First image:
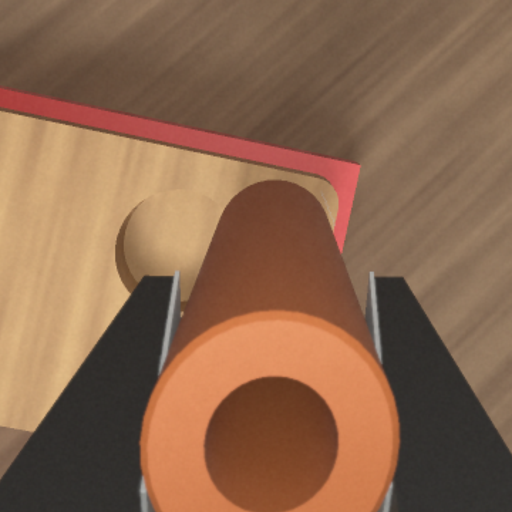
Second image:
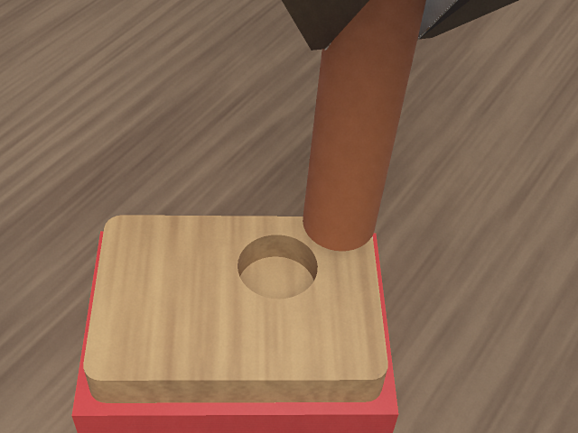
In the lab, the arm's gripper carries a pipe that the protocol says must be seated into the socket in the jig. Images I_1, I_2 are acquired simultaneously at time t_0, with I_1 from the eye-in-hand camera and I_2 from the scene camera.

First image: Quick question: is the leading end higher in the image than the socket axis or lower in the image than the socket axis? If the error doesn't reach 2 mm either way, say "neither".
higher
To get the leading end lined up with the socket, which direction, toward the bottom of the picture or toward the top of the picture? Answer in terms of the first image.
down
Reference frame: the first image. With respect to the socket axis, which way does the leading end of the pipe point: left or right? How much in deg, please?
0°
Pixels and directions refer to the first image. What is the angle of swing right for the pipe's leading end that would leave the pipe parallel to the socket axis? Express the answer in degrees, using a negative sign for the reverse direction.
0
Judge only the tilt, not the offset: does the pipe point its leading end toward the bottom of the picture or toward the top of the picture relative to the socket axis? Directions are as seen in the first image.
up
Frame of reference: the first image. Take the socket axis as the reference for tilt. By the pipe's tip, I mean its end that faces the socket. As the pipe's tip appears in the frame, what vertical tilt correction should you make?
Tip tilted down
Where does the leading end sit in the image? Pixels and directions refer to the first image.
[273, 237]
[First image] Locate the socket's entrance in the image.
[176, 250]
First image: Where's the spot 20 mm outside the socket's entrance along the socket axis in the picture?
[166, 265]
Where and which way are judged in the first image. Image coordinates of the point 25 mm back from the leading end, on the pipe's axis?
[273, 258]
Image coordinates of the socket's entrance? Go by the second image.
[277, 265]
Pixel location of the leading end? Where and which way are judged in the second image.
[339, 221]
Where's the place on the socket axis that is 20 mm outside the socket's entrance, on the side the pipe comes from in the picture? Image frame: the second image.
[279, 228]
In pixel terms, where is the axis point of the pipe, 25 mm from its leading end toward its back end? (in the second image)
[347, 172]
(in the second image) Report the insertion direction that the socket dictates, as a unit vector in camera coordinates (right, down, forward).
[-0.05, 0.65, 0.76]
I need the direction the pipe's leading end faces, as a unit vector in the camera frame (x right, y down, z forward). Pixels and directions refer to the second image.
[-0.06, 0.63, 0.77]
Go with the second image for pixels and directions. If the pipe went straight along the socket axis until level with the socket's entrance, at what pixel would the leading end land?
[335, 245]
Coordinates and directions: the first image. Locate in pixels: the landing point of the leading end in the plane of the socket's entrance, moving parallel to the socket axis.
[274, 229]
